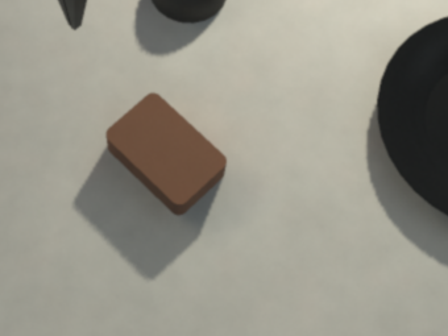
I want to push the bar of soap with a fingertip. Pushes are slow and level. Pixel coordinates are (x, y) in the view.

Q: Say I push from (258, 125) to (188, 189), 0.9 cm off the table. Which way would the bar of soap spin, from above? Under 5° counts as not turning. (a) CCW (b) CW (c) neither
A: b
